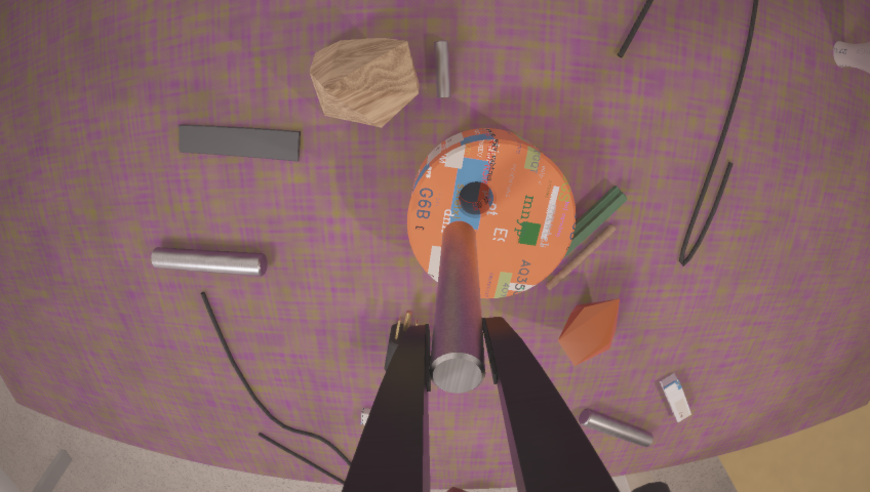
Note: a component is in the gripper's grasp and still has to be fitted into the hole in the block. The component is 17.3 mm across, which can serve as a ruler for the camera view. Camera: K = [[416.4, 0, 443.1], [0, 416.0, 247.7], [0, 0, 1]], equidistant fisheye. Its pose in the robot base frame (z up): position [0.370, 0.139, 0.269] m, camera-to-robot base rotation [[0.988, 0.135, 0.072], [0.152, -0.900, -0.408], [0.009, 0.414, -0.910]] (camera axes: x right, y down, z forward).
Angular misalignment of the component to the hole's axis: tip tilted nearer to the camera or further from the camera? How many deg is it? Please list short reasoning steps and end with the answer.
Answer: If it were straight, the component would be seen about 23° from end-on
It's seen about 24° from end-on
Its tail end leans 24 - 23 = 1° further from the camera, so its tip points nearer to the camera
Answer: Nearer, 1 degree
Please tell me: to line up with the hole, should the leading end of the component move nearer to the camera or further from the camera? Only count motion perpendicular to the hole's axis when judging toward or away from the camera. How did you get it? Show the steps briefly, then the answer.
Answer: Tip at (459, 235), hole at (476, 199)
Gap along the axis ≈ 24.5 mm
Pushed straight in, it lands at (457, 218)
Its miss has a component of 15.9 px further from the camera
Scale that way ≈ 1.66 px/mm
Offset = 15.9 / 1.66 = 9.6 mm
Answer: Nearer
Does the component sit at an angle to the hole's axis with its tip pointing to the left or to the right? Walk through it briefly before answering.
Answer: Tip at (459, 235)
50 mm back along its center line: (458, 285)
If it were straight, that would be at (464, 282)
The difference has a component of 6.4 px to the left
At about 2.44 px/mm, that's 6.4 / 2.44 = 2.6 mm
Its tail end leans asin(2.6 / 50) = 3° that way, so its tip points to the right
Answer: Right
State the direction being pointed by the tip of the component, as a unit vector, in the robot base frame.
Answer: [0.04, 0.04, -1.00]
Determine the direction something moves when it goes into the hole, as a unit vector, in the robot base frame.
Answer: [0.00, 0.00, -1.00]
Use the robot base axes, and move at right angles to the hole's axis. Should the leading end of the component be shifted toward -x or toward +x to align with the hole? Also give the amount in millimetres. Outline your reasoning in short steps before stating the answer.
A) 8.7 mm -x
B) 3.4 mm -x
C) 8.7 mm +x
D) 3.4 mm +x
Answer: Move to the right ≈ 12.7 mm, along [0.94, 0.34, 0.00]
Move further from the camera ≈ -9.5 mm, along [0.34, -0.94, 0.00]
x: 12.7 × 0.94 + -9.5 × 0.34 = 8.7 mm
Answer: C
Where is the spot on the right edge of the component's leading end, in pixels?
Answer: (473, 233)
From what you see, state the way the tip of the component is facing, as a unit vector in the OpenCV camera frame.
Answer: [0.04, -0.44, 0.90]
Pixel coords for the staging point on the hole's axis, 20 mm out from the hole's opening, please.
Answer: (479, 210)
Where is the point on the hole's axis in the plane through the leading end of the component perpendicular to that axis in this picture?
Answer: (480, 213)
